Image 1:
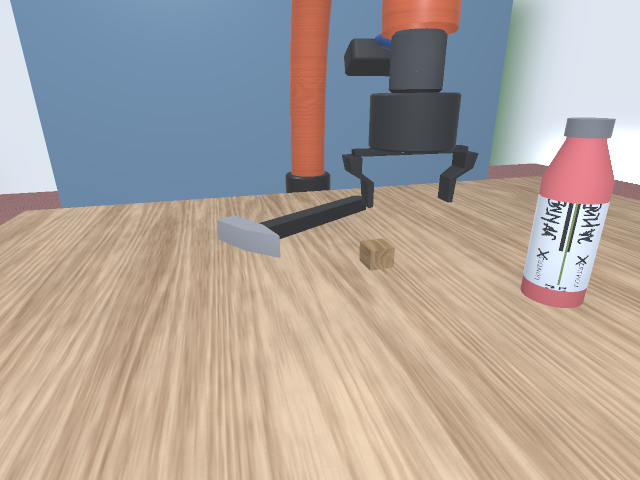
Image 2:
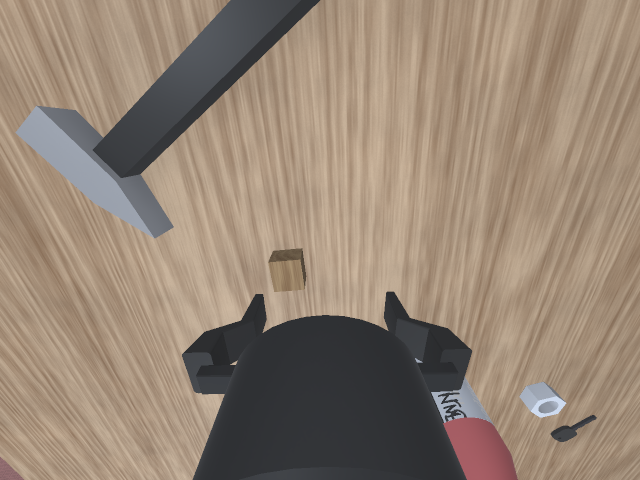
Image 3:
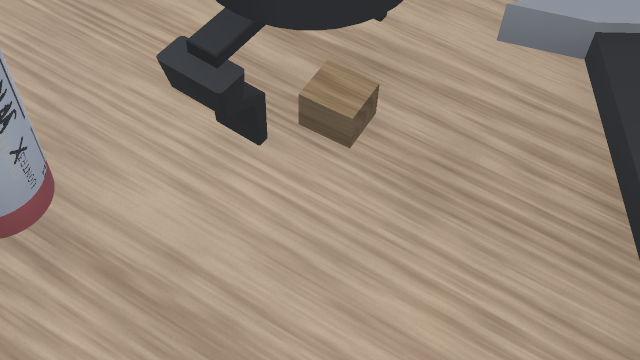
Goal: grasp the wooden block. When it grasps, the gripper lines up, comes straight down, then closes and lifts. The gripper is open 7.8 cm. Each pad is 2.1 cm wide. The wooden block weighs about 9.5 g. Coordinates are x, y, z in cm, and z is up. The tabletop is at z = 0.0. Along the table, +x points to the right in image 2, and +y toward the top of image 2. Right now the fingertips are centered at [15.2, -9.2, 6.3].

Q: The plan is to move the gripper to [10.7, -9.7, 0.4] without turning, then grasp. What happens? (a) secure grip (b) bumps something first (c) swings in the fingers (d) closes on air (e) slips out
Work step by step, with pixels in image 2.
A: Open fingertips: [229, 267] and [317, 266]
Their height above the table: 0.4 cm
Way in: clear.
The fingers overlap it by 1.8 cm from their tips.
Width at the pads: 2.5 cm
Once gripped, the pads press on it head-on.
Weight: about 9.5 g
Center of mass: [288, 269], 0.1 cm horizontally from the middle of where it's gripped
The pads can hold that.
Answer: a
